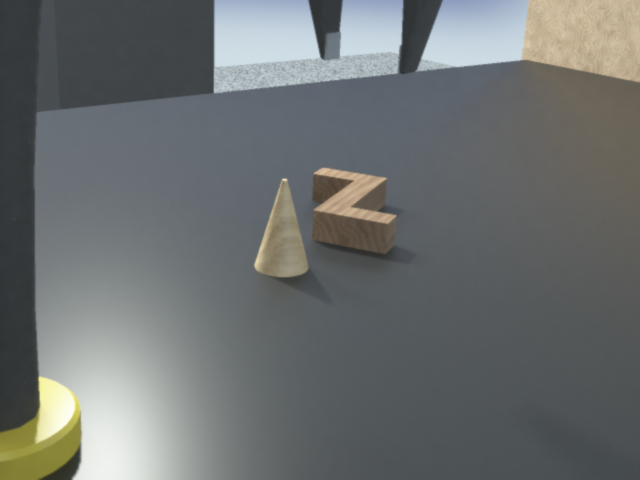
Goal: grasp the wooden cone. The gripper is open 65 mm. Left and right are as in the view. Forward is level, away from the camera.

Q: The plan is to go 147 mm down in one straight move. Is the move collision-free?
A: Yes.
